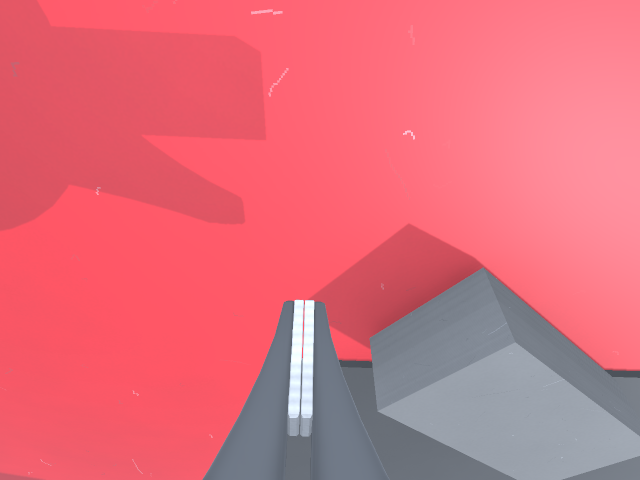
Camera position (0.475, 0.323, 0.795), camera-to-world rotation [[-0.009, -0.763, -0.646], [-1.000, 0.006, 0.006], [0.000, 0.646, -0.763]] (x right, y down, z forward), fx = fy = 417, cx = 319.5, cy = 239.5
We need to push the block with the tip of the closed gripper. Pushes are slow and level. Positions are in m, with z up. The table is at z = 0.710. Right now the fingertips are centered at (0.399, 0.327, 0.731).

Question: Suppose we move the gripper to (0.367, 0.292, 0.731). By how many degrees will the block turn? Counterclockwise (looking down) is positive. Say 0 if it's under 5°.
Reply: 0

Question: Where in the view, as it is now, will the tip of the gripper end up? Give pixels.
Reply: (432, 383)

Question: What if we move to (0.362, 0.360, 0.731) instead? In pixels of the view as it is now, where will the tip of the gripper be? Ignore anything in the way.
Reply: (195, 393)

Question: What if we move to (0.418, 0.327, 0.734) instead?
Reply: (300, 260)

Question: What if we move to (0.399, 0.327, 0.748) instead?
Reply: (301, 378)

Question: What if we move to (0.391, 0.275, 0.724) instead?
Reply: (508, 311)
